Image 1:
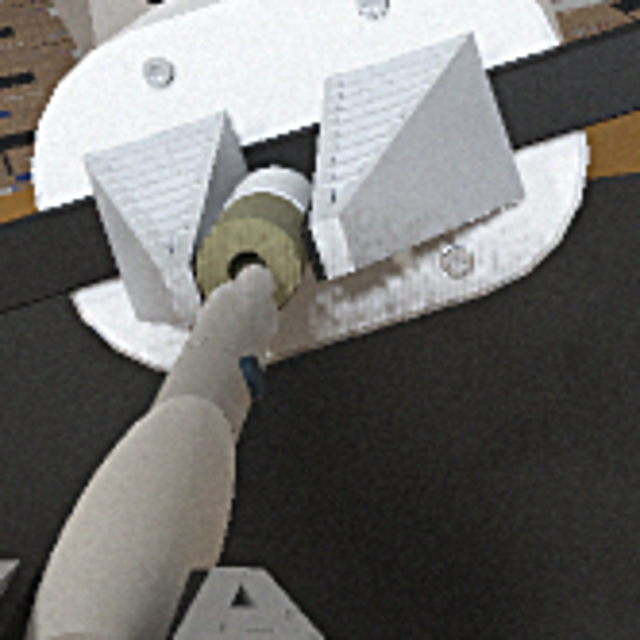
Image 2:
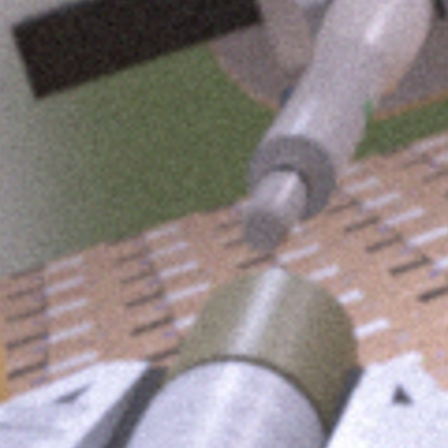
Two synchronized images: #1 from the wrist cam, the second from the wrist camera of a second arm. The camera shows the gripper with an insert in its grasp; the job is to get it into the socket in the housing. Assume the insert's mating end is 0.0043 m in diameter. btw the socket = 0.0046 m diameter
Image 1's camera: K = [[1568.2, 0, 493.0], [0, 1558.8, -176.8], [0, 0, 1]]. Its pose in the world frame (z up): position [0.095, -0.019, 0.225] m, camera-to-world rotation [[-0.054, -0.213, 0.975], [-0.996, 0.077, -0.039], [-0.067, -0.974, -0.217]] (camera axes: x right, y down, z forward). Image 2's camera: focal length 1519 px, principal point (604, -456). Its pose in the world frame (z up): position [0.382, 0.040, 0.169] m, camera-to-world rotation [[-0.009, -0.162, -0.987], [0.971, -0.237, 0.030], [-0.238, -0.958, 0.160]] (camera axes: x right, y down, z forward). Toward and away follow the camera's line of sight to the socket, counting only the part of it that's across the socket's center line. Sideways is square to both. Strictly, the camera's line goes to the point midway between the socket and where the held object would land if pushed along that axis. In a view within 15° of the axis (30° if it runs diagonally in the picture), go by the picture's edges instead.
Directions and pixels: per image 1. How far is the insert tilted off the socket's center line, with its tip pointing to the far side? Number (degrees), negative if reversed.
-1

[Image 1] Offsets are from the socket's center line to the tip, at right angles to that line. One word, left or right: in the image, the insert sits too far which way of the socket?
right

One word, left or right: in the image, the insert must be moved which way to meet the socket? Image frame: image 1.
left

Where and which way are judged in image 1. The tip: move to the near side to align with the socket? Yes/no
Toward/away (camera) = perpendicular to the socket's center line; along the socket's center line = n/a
no
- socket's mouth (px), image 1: (247, 270)
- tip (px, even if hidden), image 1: (256, 280)
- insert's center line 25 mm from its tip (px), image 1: (214, 378)
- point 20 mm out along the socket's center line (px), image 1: (216, 332)
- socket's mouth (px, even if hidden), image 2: (274, 351)
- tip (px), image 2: (262, 231)
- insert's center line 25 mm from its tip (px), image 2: (325, 117)
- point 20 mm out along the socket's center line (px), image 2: (328, 221)
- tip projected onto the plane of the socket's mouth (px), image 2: (218, 320)
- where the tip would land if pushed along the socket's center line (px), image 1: (274, 242)

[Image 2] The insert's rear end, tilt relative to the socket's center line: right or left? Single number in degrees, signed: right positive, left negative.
1
